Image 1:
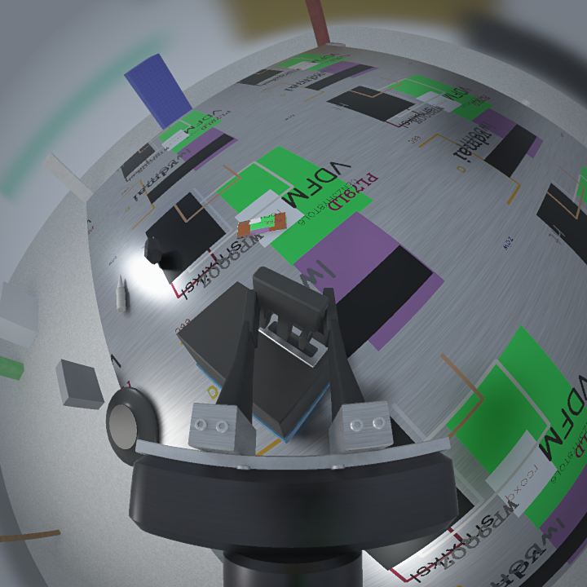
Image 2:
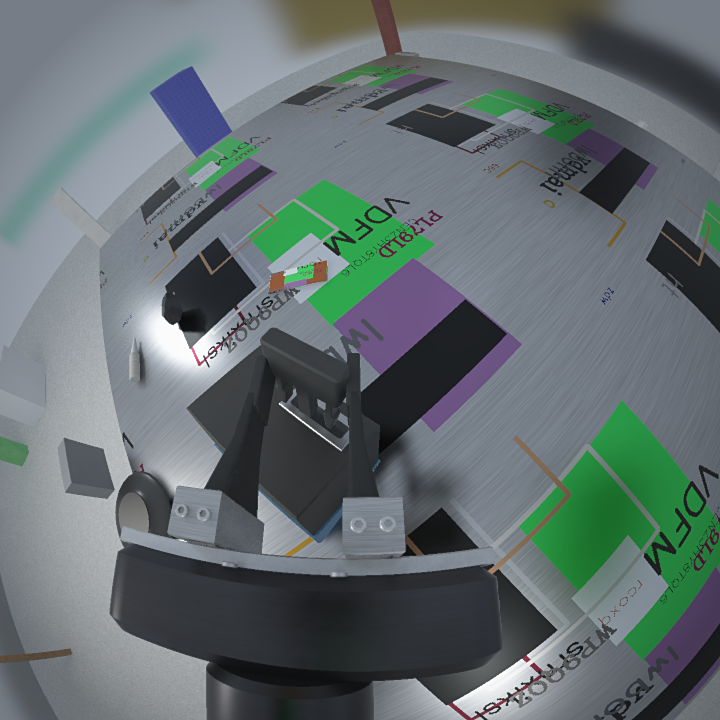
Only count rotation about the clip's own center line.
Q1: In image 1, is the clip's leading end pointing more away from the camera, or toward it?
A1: away

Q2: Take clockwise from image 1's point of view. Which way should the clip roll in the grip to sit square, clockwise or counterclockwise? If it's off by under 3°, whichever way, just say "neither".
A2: counterclockwise

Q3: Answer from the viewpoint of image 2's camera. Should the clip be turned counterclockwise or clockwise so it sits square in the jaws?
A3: counterclockwise

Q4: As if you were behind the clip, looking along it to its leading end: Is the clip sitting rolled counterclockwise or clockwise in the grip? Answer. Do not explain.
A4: clockwise
